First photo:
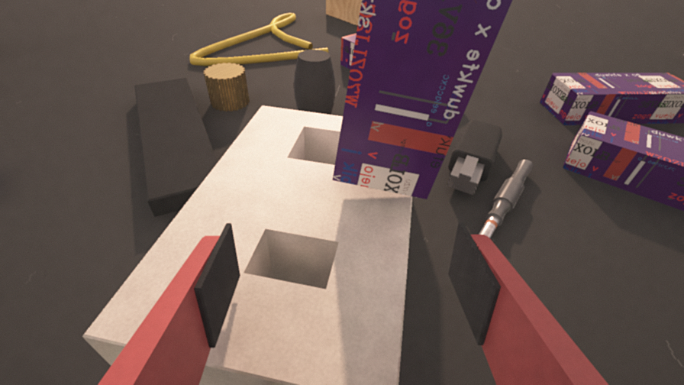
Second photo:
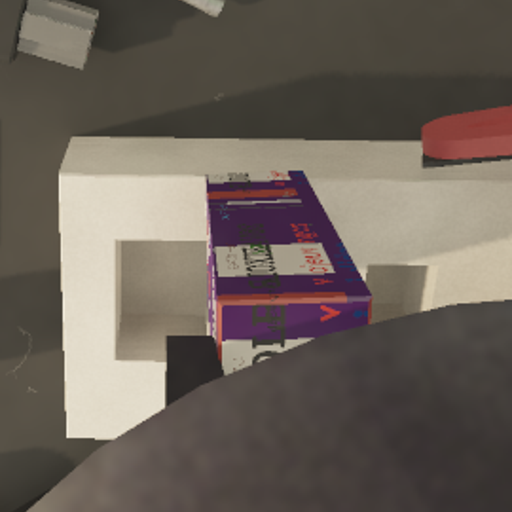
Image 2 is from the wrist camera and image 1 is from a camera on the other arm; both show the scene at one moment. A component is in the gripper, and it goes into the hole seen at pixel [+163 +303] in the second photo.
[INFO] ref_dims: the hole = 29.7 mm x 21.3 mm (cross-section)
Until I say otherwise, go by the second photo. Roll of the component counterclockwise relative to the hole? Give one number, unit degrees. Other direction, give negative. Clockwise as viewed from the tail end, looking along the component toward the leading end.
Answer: 3
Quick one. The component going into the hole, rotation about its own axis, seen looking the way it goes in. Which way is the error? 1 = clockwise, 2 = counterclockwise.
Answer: 2
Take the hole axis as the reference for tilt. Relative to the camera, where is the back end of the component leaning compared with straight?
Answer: Toward the camera
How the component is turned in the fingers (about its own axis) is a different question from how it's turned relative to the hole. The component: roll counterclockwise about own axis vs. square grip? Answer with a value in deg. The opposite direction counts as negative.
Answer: 3
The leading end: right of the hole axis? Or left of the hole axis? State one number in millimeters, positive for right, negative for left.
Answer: 19.9
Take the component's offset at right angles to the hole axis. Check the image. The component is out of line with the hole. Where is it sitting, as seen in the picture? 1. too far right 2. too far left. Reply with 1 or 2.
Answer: 1
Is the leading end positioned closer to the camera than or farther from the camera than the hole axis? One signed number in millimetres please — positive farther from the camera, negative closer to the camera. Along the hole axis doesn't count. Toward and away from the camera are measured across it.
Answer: -16.3
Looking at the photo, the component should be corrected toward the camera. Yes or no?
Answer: No
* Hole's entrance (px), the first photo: (335, 146)
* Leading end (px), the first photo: (380, 170)
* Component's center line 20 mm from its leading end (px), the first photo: (397, 113)
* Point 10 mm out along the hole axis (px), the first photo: (335, 122)
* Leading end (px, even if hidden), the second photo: (253, 239)
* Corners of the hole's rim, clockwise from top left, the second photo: (114, 239), (214, 241), (208, 363), (115, 360)
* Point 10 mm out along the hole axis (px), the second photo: (162, 323)
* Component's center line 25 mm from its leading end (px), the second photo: (262, 276)
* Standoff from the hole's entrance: 6.6 mm
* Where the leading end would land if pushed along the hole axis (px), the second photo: (251, 227)
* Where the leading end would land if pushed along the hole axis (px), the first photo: (378, 186)
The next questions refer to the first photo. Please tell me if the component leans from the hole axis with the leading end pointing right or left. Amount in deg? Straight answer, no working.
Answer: 6 degrees left
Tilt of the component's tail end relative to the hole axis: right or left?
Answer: Right
